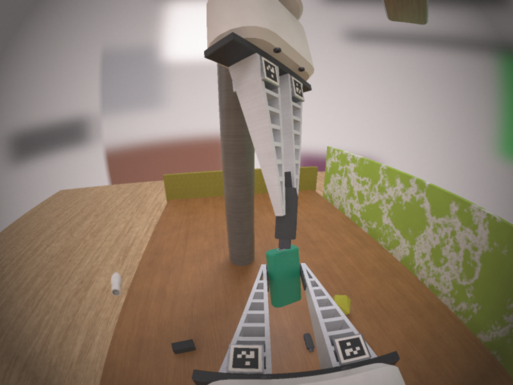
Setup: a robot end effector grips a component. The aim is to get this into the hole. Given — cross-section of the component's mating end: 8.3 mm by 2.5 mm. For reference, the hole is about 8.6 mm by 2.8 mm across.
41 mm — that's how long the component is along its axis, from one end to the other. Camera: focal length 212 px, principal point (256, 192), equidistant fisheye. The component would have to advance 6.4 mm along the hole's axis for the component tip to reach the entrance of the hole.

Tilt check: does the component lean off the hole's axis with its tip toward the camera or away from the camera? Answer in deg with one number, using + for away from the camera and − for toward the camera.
-4.1
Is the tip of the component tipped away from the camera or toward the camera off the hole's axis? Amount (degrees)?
4.1° toward
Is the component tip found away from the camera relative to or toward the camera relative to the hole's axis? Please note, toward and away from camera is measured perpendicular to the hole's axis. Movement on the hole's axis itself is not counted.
toward
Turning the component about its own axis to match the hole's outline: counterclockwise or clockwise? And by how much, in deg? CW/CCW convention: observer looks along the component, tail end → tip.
Hard to tell from this view: somewhere between 6.0° clockwise and 32.0° counterclockwise. A closer look or another angle would help.
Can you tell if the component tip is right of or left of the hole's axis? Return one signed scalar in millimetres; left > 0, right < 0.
-1
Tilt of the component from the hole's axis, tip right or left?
left
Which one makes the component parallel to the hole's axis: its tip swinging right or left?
right
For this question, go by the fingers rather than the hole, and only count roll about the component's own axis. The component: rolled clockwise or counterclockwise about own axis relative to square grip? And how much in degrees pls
Can't tell exactly from this view: somewhere between 2.0° counterclockwise and 40.0° counterclockwise. A closer look or another angle would help.
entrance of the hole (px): (283, 248)
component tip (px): (284, 248)
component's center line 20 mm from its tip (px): (286, 219)
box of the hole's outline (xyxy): [277, 247, 288, 250]
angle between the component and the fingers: 9.1°
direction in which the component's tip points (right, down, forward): [-0.04, 1.00, 0.01]
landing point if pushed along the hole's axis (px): (285, 257)
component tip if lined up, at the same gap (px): (282, 240)
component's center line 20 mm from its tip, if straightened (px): (282, 219)
